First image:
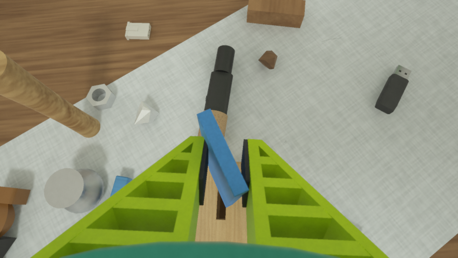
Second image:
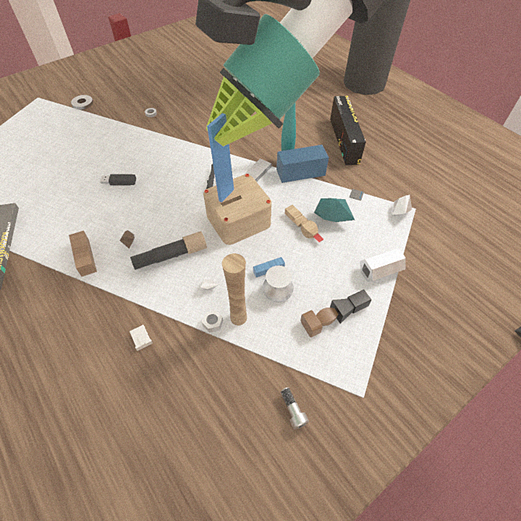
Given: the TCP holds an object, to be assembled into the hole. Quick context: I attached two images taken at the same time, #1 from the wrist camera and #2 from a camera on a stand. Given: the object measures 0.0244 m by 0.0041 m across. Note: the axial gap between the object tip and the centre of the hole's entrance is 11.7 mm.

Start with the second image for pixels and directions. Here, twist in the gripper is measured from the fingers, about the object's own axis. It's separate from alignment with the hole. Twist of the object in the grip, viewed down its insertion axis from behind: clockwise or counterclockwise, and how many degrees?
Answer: Counterclockwise 27.5°
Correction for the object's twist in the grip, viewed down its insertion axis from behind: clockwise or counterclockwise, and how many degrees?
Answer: Clockwise 27.5°
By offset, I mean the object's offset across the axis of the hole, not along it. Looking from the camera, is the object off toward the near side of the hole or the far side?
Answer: Near side
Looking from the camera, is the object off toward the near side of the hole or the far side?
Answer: Near side
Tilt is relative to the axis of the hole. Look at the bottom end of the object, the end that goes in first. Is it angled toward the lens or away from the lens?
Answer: toward
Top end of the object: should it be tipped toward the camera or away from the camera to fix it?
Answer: toward
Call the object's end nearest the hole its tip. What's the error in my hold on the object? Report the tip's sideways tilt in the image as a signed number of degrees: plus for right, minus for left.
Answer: 1.7°
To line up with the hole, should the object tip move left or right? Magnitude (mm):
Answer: Right, 5 mm
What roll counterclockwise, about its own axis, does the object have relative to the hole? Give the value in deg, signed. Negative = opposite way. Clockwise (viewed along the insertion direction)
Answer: 27.5
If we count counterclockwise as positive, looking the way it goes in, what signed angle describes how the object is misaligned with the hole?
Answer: 27.5°
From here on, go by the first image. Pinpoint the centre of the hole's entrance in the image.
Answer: (221, 198)
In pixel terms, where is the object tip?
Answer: (220, 187)
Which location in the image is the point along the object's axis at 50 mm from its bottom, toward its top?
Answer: (221, 175)
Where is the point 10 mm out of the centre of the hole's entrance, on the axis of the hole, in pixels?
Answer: (221, 197)
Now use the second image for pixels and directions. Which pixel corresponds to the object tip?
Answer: (226, 195)
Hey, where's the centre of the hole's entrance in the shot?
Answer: (231, 200)
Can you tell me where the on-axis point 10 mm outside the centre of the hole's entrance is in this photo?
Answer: (230, 194)
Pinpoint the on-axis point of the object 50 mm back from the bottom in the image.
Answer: (221, 160)
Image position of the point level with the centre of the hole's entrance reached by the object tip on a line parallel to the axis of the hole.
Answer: (227, 202)
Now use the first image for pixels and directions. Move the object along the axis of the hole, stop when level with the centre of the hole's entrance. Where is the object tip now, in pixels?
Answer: (221, 189)
